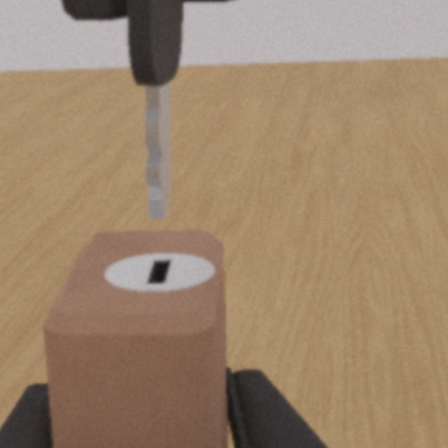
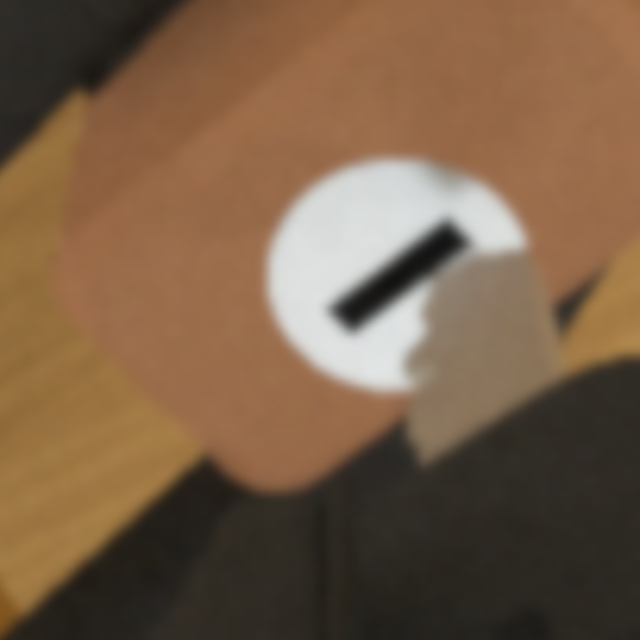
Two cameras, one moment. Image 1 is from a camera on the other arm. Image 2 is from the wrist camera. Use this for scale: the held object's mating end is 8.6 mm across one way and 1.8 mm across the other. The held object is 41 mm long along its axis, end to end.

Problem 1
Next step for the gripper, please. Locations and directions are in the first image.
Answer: Tilt the held object's rear end 2° to the left and 2° nearer to the camera, pivoting on its tip. Turn it 5° anticlockwise, as seen from its rear end. Move the held object 4.6 mm nearer to the camera. Then push it straight in.
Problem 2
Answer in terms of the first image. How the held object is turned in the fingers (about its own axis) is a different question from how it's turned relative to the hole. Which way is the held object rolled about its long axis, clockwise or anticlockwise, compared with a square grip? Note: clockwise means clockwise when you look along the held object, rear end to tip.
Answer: anticlockwise
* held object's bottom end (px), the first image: (158, 216)
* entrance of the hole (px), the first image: (159, 271)
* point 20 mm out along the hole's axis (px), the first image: (151, 124)
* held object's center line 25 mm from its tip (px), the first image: (157, 30)
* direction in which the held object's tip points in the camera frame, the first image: [0.02, 0.96, 0.27]
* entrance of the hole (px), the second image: (399, 276)
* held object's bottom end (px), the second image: (462, 277)
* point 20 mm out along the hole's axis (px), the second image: (402, 458)
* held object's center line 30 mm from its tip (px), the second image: (516, 581)
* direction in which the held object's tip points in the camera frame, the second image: [-0.07, -0.40, 0.91]
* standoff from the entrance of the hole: 6.3 mm
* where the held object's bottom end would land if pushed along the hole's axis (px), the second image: (459, 225)
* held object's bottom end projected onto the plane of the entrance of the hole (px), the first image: (160, 260)
